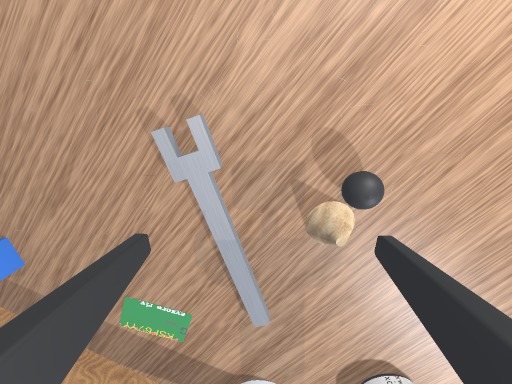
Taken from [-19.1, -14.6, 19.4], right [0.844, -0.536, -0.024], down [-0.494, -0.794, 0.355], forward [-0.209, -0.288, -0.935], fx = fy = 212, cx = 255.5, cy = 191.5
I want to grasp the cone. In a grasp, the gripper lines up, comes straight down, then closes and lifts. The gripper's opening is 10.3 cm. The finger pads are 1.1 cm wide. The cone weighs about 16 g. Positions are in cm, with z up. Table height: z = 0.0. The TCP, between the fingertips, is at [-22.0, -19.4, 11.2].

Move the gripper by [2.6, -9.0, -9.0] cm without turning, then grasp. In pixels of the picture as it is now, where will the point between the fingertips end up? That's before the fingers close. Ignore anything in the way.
[334, 244]

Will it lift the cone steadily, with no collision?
No.

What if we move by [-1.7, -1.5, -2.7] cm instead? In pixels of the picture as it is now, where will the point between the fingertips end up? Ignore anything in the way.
[249, 247]

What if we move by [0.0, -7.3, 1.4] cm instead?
[339, 367]

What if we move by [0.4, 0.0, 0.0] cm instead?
[267, 239]

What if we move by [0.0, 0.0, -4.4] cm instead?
[261, 204]

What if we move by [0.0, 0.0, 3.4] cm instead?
[261, 307]

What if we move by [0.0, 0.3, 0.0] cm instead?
[257, 238]

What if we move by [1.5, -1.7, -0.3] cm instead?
[306, 250]

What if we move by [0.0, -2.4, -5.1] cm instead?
[278, 225]
